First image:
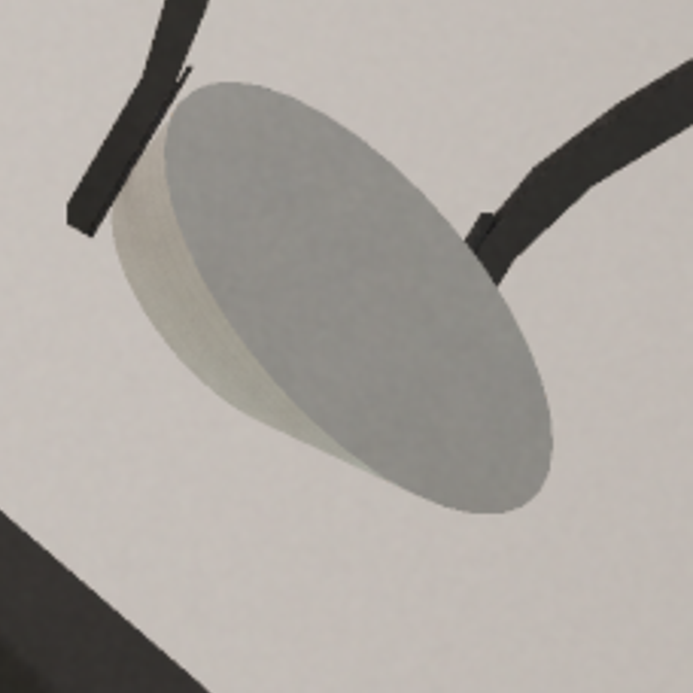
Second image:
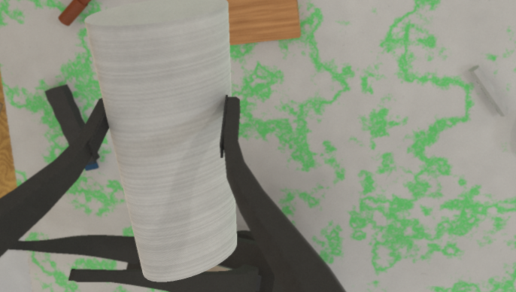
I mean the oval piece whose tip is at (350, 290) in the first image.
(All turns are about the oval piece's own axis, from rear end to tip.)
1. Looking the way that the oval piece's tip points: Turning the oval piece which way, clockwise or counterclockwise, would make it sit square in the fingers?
Clockwise
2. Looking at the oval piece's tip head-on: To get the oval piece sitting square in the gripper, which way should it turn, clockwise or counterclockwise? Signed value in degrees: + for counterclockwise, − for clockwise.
26
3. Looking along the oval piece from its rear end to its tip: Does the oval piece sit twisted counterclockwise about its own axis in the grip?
Yes
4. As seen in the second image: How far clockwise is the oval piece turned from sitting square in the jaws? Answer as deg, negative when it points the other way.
-26
